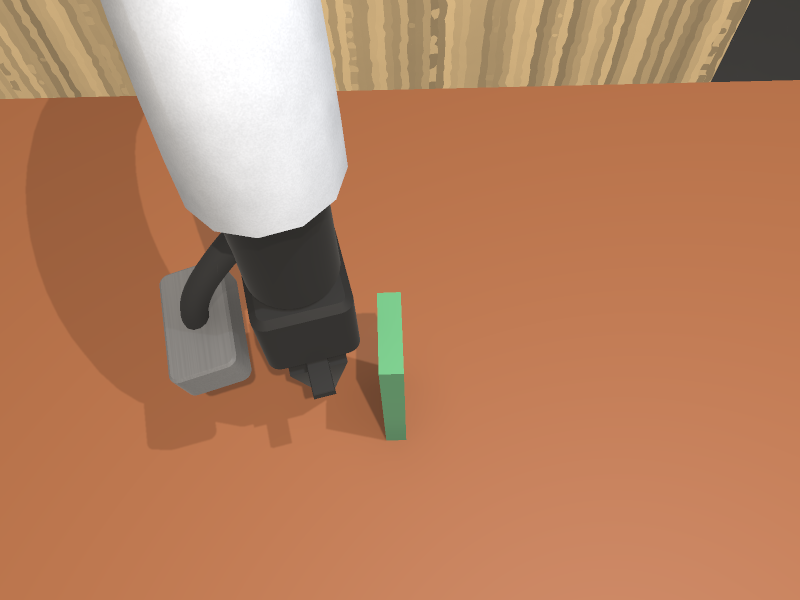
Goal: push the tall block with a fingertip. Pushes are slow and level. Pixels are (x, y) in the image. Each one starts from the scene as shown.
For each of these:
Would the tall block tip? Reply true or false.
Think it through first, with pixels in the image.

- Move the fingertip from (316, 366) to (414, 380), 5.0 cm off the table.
Center of mass: (392, 373)
The push is 5.0 cm up, and the edge of the base is 0.7 cm past the center of mass.
Tipping takes table friction over about 0.1, and most tables have more.
Answer: true

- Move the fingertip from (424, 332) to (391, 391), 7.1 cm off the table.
Center of mass: (392, 373)
The push is 7.1 cm up, and the edge of the base is 0.8 cm past the center of mass.
Tipping takes table friction over about 0.1, and most tables have more.
Answer: true
